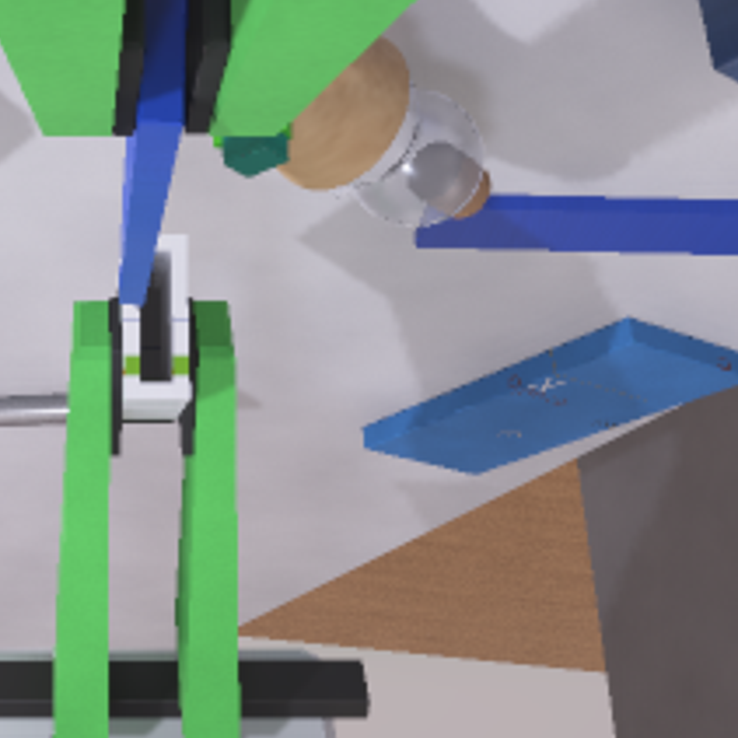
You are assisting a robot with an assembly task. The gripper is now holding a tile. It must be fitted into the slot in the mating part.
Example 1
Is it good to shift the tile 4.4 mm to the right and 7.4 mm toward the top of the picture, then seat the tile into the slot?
Not yet. That move goes the wrong way. Roll the tile 3° anticlockwise, as seen from its back end. Move the tile 4.4 mm to the right and 7.4 mm toward the bottom of the picture. Then guide it straight in.
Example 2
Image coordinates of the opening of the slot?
(155, 315)
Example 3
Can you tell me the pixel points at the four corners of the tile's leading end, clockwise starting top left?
(123, 170), (148, 171), (143, 305), (118, 304)
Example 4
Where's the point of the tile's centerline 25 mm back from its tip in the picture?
(138, 199)
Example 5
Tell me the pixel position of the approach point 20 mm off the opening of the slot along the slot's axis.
(161, 296)
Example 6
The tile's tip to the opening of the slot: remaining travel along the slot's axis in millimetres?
Unclear when looking along the axis: roughly 25 to 50 mm. A look from the side would settle it.
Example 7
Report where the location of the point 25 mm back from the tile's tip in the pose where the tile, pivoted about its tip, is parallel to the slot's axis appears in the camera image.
(139, 199)
